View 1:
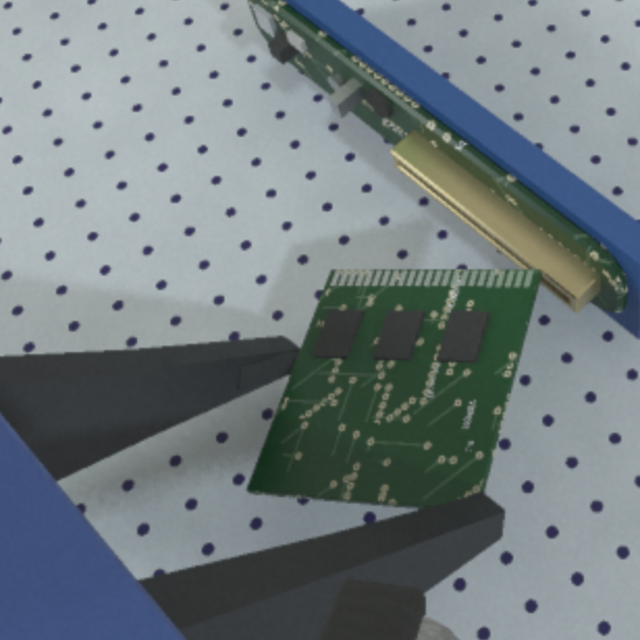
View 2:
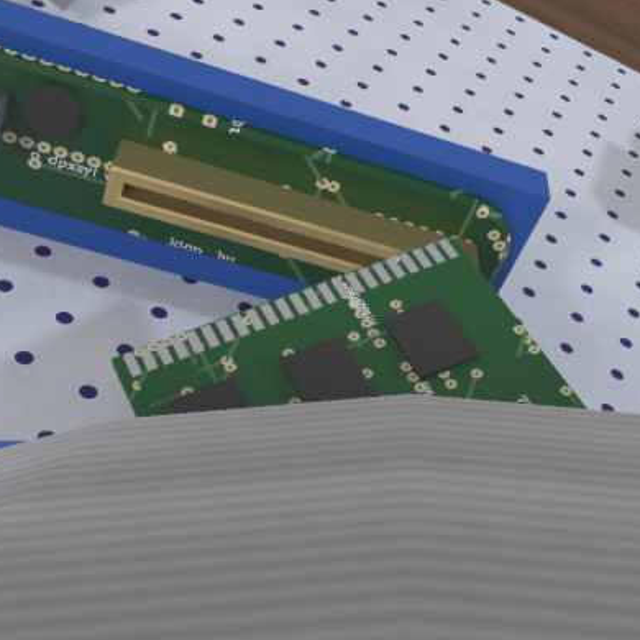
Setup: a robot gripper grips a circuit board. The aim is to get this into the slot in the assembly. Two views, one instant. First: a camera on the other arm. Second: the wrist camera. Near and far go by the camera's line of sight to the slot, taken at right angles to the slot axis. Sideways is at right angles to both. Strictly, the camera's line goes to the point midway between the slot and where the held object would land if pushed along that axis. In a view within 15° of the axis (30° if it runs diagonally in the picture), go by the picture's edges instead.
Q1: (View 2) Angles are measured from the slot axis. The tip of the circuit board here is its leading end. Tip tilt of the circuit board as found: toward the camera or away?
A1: As found, the tip is tilted 4° toward the camera.
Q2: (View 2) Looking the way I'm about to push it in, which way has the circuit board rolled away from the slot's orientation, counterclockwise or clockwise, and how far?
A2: Counterclockwise, 20°.
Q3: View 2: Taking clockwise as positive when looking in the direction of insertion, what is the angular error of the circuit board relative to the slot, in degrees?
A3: -20°
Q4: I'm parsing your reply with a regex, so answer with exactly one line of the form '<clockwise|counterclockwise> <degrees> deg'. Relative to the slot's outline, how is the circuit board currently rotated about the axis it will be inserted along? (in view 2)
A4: counterclockwise 20 deg
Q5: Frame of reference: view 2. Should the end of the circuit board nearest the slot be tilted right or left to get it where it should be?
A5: right
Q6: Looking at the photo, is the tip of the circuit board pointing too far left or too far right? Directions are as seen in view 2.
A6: It's pointing too far left.
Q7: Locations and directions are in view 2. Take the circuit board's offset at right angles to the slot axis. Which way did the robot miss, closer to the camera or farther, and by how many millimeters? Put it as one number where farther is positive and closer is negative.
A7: -1.4 mm
